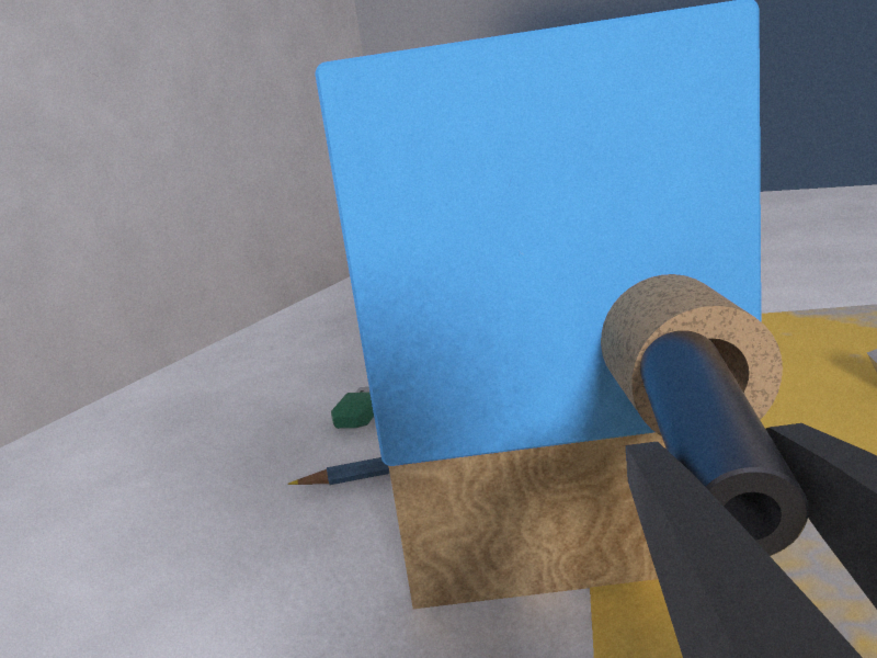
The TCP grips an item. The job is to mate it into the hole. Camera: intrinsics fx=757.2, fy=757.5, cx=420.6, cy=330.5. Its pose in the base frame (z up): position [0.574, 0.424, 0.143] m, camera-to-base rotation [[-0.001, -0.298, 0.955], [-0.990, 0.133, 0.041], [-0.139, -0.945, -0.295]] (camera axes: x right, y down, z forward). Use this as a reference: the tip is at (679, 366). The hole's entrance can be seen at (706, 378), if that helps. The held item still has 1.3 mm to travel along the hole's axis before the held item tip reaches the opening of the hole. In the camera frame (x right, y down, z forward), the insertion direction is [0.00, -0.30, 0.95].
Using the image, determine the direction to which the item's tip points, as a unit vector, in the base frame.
[0.99, -0.13, 0.07]
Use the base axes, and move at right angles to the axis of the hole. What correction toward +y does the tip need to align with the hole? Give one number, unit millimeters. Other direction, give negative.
-5.8
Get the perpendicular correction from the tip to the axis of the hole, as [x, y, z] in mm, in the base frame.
[0.0, -5.8, -3.9]
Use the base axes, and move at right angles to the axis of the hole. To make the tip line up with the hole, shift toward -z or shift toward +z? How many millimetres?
3.9 mm -z
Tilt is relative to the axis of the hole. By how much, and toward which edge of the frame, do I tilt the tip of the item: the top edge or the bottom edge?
5° toward the bottom edge
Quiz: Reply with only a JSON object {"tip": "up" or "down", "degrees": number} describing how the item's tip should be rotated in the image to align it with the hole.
{"tip": "down", "degrees": 5}
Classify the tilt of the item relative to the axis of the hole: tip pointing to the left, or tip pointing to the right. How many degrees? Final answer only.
7° right
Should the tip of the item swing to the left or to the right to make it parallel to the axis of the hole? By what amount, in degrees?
7° left
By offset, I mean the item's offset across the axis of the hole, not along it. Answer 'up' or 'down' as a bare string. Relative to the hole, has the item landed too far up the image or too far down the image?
up
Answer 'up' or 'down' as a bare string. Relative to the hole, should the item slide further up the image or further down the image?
down
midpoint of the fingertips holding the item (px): (709, 447)
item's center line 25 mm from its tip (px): (708, 427)
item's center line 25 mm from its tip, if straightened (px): (727, 416)
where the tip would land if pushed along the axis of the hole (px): (677, 364)
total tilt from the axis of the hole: 8°
